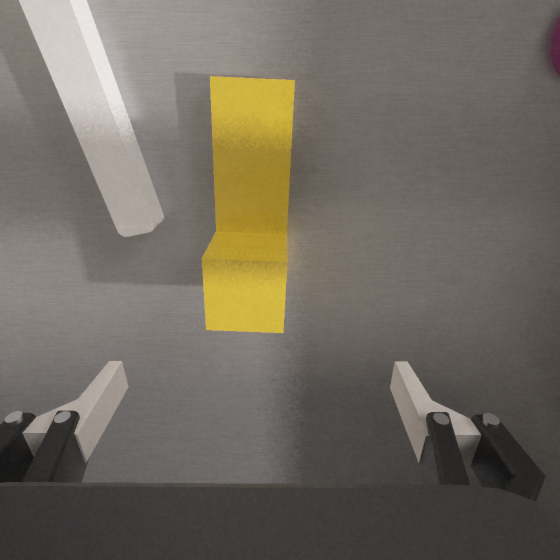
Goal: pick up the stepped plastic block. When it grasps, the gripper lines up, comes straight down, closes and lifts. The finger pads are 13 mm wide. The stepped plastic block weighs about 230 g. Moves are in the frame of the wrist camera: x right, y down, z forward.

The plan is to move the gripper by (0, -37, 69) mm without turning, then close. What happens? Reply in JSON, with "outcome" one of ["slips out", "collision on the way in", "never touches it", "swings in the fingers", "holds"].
{"outcome": "never touches it"}

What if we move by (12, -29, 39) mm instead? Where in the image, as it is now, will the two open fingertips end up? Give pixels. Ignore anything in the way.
(181, 297) and (390, 297)

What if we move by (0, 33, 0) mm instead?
(125, 457) and (392, 458)
